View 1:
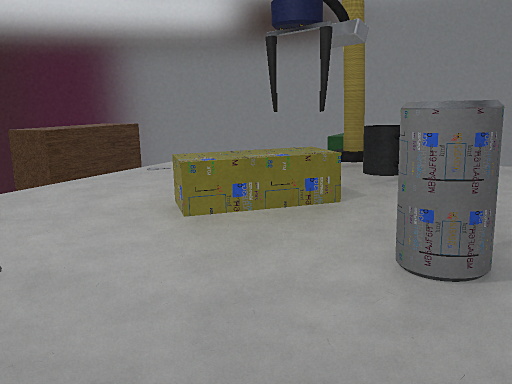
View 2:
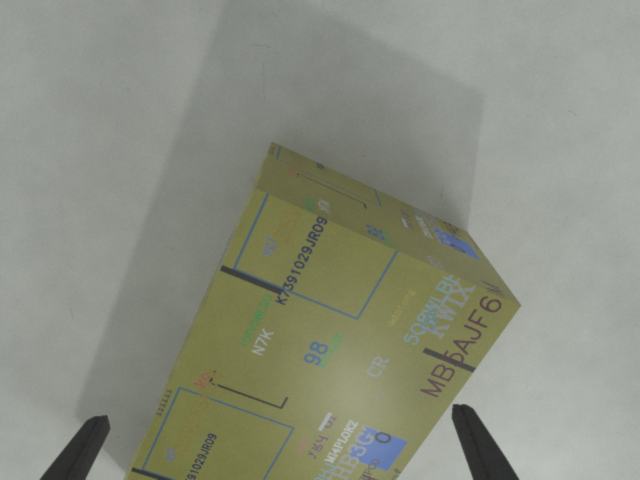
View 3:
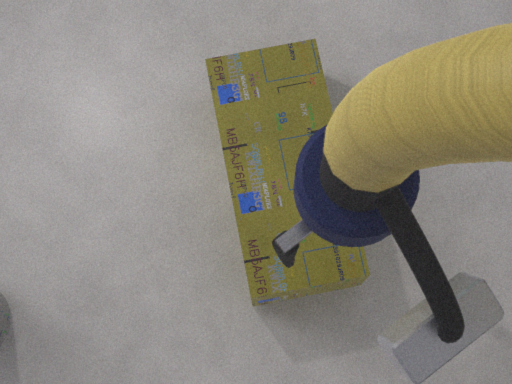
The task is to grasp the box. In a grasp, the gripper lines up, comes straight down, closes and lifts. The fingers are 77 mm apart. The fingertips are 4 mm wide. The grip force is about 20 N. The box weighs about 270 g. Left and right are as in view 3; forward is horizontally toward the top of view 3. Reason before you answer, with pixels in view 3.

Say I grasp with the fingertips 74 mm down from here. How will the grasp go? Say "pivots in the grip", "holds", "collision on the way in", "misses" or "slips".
Open fingertips: (289, 277) and (365, 217)
Their height above the table: 37 mm
Way in: a finger hits the box at (287, 272).
Answer: collision on the way in
